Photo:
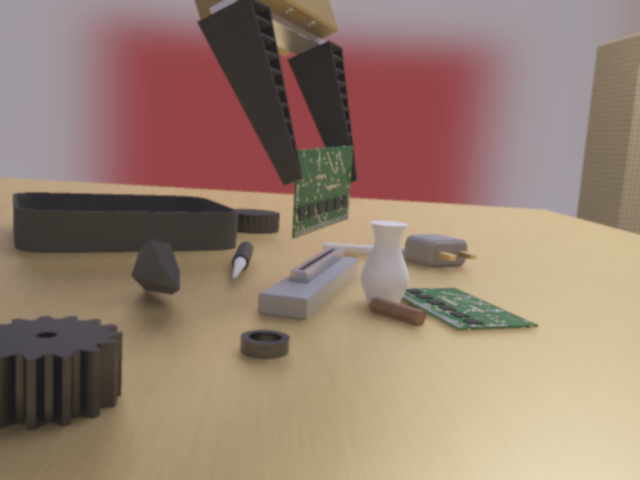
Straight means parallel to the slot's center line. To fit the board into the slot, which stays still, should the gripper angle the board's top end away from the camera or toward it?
Angle the top end 2.5 degrees away from the camera.
